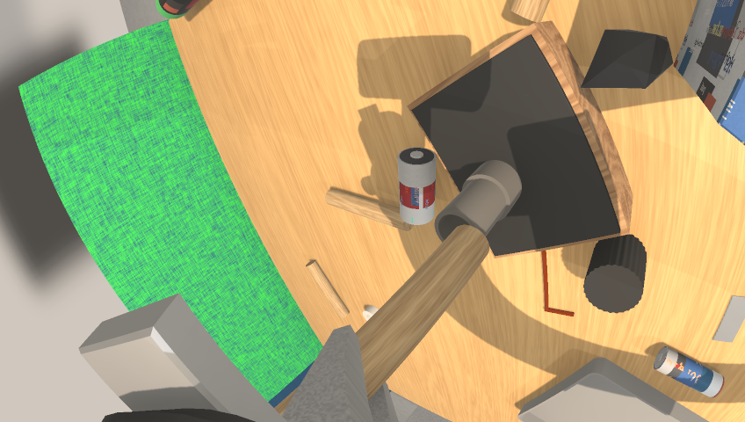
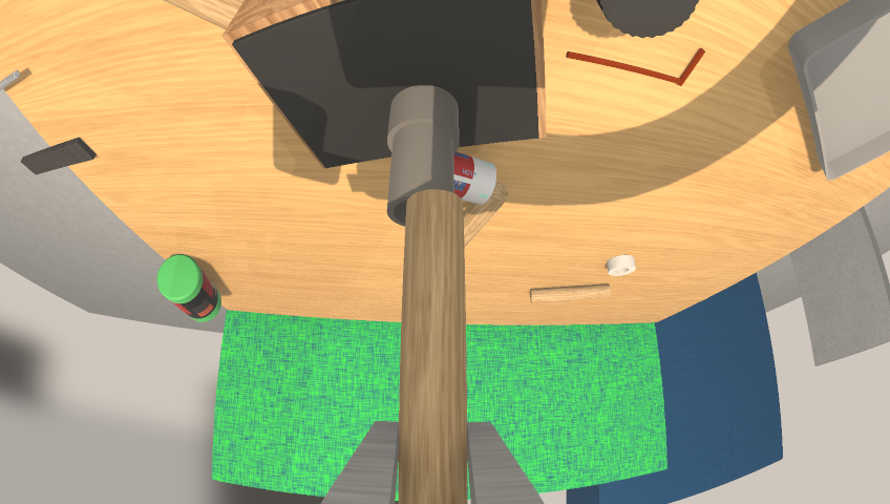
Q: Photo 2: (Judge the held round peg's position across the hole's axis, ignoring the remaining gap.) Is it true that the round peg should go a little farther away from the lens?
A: Yes
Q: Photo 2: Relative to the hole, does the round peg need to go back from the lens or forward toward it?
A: Back from the lens, 5.6 mm.
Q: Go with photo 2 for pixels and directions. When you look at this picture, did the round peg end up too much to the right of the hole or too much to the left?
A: right
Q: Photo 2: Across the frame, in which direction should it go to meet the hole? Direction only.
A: left
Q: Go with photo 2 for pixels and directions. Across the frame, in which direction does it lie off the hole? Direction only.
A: right
